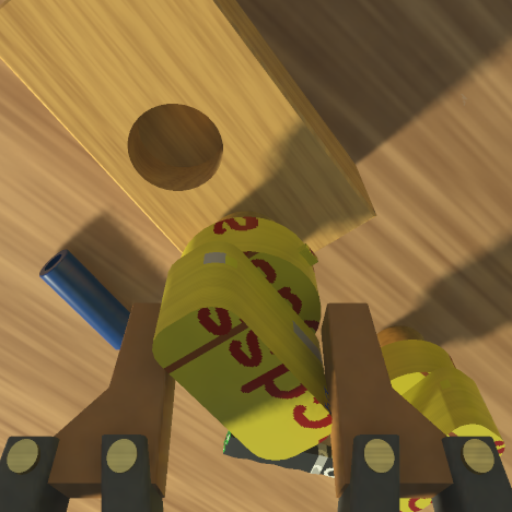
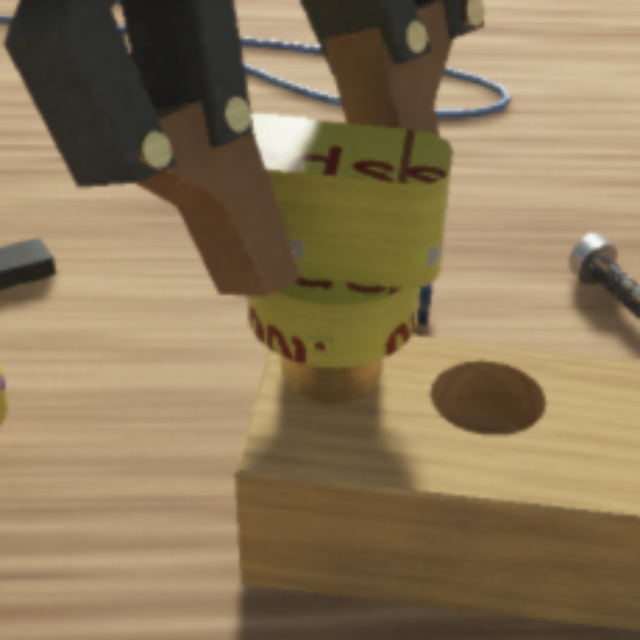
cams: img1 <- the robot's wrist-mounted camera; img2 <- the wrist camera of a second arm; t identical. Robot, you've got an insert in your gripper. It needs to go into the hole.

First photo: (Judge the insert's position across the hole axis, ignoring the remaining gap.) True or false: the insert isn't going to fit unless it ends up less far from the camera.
True

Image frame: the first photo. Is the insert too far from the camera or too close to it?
Too far from the camera, by 22.8 mm.

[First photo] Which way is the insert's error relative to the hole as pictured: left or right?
Right

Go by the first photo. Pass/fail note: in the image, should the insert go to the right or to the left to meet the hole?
To the left

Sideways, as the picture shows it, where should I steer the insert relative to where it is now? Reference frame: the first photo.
Further left
